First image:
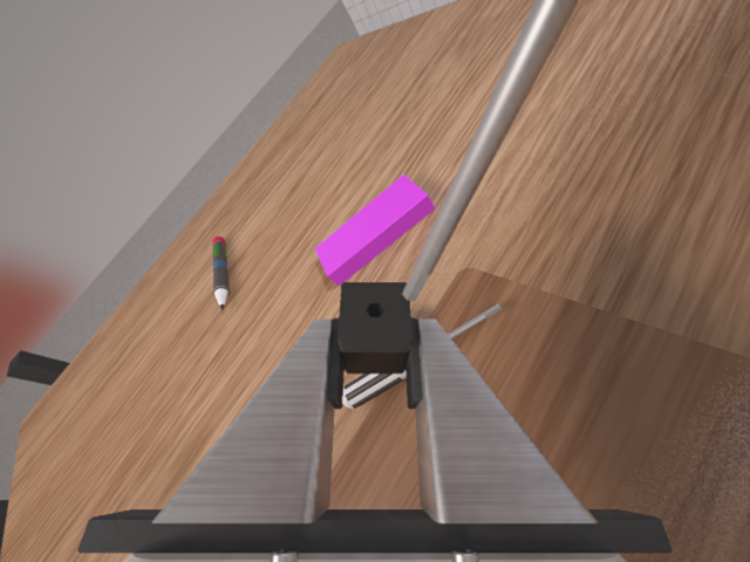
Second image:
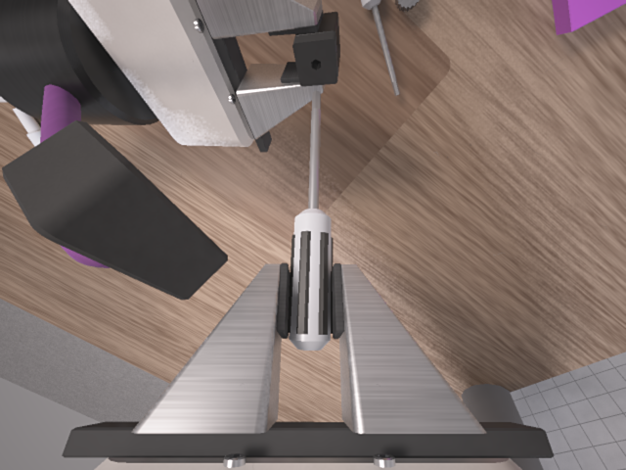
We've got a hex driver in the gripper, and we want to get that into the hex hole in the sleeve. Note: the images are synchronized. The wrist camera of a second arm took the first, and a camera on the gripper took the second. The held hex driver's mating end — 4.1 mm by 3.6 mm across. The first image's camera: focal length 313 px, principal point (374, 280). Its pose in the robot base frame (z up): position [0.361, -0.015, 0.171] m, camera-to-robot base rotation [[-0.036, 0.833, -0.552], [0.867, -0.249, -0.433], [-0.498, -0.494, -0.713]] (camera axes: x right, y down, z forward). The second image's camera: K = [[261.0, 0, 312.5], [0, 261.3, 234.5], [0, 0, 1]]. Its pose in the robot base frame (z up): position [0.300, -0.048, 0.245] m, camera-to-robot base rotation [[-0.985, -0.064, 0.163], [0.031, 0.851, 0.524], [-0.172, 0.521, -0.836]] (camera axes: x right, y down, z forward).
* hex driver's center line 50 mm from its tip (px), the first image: (529, 54)
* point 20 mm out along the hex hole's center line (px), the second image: (311, 92)
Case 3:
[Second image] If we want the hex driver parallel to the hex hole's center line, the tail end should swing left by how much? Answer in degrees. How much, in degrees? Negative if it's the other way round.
6
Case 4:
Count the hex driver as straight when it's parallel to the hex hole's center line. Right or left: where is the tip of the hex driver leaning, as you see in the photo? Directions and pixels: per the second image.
left
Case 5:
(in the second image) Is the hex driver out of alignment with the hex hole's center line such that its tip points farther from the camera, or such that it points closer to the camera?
closer
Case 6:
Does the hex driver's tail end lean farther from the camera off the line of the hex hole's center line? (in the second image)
yes
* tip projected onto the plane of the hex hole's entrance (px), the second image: (318, 83)
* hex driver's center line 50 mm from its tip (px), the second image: (313, 192)
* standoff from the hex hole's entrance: 7.5 mm
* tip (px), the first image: (410, 295)
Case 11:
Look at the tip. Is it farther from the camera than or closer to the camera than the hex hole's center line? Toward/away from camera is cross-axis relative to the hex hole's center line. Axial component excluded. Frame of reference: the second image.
farther
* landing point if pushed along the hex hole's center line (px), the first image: (407, 310)
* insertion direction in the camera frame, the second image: [0.11, -0.88, 0.47]
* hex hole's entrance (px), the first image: (375, 310)
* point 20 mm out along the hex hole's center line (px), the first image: (375, 262)
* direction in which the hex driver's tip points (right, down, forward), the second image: [0.03, -0.95, 0.30]
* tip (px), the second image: (316, 93)
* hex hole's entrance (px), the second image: (316, 64)
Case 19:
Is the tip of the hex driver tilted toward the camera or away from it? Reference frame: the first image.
toward
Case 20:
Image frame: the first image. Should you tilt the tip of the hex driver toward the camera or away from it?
away
